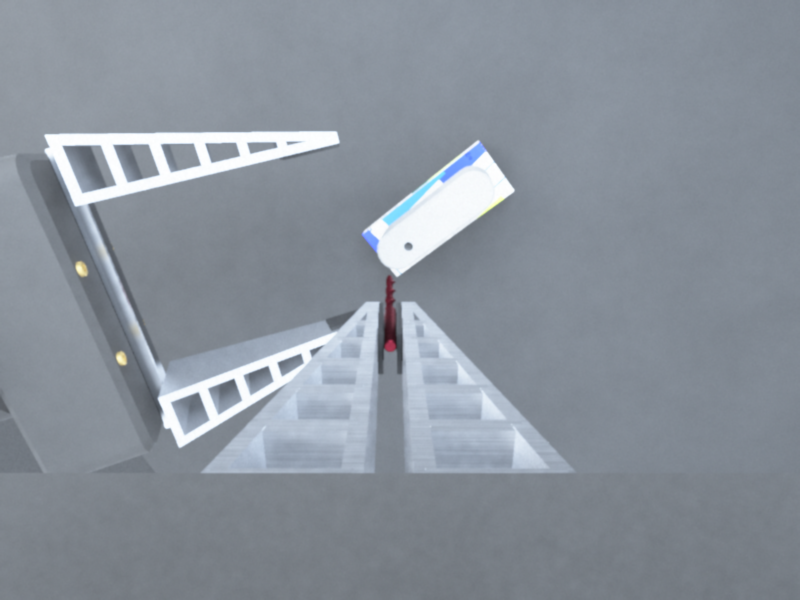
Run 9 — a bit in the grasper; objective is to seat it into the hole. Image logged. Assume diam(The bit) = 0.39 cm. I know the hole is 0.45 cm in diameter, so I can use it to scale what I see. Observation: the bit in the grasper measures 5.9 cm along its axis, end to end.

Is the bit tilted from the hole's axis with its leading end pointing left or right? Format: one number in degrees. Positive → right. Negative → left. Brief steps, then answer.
Leading end at [390, 279]
50 mm back along its center line: [390, 333]
If it were straight, that would be at [371, 331]
The difference has a component of 18.5 px right
At about 3.24 px/mm, that's 18.5 / 3.24 = 5.7 mm
Its back end leans asin(5.7 / 50) = 7° that way, so its leading end points left
=> -7
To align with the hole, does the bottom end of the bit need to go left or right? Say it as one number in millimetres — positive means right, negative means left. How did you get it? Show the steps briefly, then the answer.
Leading end at [390, 279], hole at [408, 246]
Gap along the axis ≈ 43.0 mm
Pushed straight in, it lands at [401, 249]
Its miss has a component of 5.6 px left
Scale that way ≈ 2.09 px/mm
Offset = 5.6 / 2.09 = 2.7 mm
=> +2.7
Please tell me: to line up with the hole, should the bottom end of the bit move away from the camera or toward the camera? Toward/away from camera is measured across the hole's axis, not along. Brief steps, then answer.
Leading end at [390, 279], hole at [408, 246]
Gap along the axis ≈ 43.0 mm
Pushed straight in, it lands at [401, 249]
Its miss has a component of 5.3 px away from the camera
Scale that way ≈ 2.02 px/mm
Offset = 5.3 / 2.02 = 2.6 mm
=> Toward
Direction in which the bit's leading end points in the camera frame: [0.00, -0.38, 0.93]
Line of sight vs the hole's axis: 16°
